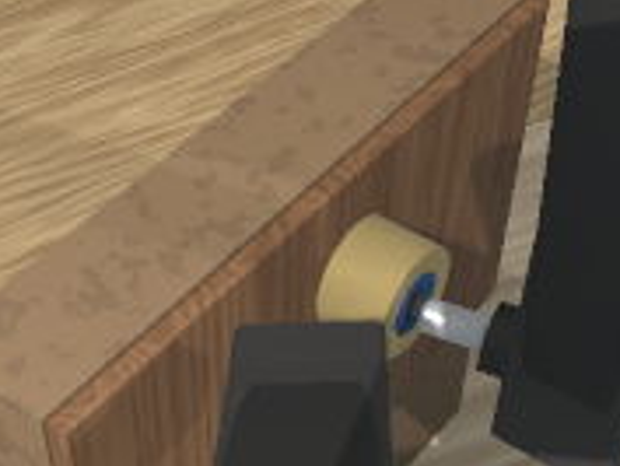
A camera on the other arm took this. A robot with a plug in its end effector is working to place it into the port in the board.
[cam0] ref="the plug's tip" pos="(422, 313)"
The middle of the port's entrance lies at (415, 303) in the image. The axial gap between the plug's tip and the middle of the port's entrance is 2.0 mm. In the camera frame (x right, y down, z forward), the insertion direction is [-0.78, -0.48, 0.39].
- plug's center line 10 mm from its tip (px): (483, 333)
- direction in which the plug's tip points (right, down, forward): [-0.90, -0.34, 0.27]
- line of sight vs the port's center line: 70°
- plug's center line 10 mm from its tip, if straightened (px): (477, 342)
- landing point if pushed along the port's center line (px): (411, 307)

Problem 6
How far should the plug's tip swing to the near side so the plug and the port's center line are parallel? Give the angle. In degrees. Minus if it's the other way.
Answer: -9
